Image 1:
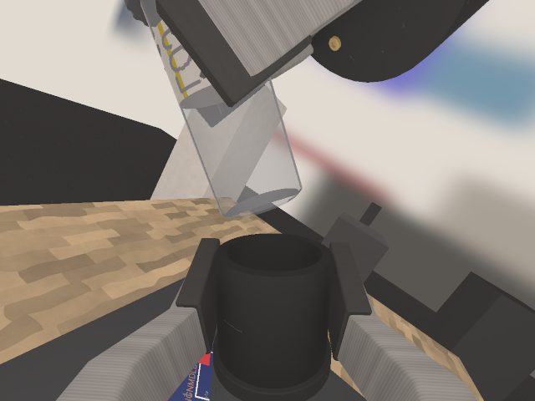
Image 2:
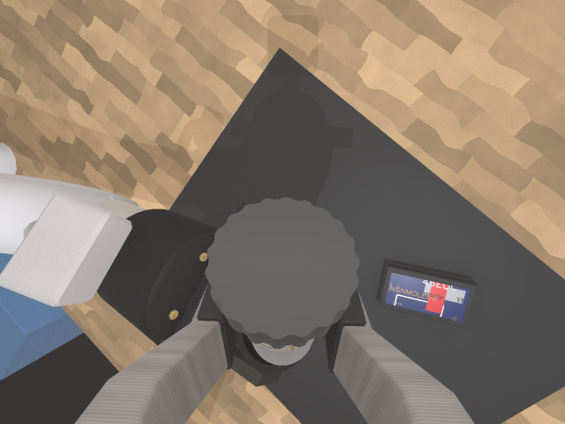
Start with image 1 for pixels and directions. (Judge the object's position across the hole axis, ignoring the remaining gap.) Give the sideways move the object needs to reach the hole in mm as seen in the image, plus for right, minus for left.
+3.9 mm
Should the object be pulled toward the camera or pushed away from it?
pulled
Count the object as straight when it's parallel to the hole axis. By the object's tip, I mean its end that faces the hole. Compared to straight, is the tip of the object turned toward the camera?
No
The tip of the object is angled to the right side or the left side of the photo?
It is angled to the right side.
